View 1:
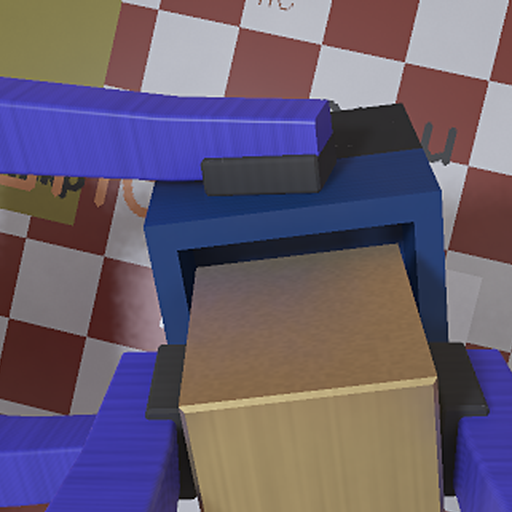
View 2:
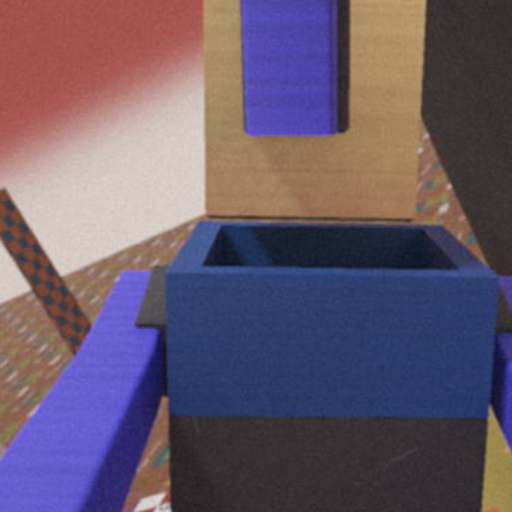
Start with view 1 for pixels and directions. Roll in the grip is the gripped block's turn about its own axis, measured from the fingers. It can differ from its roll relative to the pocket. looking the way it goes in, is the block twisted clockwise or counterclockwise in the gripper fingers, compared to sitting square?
counterclockwise
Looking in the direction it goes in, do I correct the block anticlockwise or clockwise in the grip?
clockwise
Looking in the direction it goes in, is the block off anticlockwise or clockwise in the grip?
anticlockwise
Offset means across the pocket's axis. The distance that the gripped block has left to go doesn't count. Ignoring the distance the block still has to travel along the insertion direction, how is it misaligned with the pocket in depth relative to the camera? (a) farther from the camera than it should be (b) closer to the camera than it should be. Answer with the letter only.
b
